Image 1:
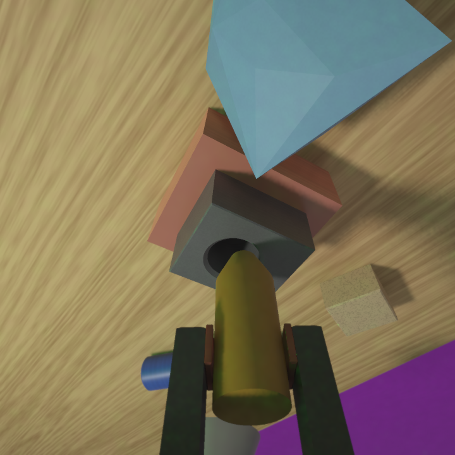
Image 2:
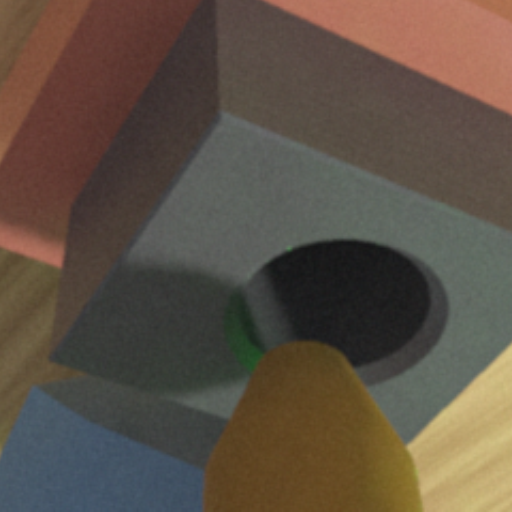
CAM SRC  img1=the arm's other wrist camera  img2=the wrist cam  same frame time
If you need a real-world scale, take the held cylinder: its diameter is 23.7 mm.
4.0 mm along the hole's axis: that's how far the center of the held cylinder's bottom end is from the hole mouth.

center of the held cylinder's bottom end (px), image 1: (243, 260)
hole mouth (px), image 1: (233, 261)
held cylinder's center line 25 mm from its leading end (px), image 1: (245, 304)
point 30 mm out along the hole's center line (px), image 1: (232, 314)
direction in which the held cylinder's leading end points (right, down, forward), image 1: [0.00, -0.62, 0.79]
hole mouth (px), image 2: (336, 320)
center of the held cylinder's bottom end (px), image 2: (302, 372)
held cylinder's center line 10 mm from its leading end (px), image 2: (307, 445)
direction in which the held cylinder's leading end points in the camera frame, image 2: [0.00, -0.53, 0.85]
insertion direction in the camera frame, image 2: [-0.03, -0.53, 0.85]
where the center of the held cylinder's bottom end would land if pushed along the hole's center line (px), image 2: (299, 345)
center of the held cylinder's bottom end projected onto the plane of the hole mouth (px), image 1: (243, 253)
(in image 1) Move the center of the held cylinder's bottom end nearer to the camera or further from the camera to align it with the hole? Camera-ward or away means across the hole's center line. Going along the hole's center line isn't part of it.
further
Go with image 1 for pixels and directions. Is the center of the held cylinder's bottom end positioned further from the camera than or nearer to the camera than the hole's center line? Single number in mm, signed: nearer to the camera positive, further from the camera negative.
4.6
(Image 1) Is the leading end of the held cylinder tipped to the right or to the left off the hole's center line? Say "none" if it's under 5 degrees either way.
none
